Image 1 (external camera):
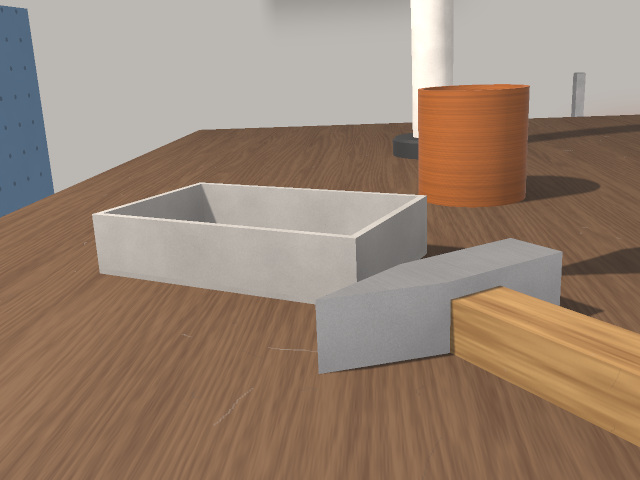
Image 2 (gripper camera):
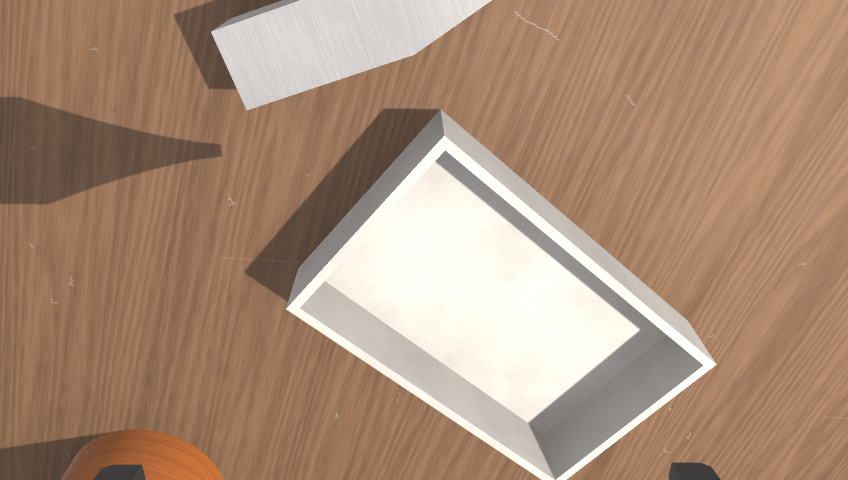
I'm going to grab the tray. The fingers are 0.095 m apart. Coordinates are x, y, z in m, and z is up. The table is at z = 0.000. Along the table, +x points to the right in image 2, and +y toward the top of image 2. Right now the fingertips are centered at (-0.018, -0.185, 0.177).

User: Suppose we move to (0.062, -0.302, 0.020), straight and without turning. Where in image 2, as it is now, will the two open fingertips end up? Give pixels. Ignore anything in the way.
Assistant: (481, 395) and (681, 395)

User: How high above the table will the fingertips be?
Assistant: 0.020 m

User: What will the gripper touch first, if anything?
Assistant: The tray
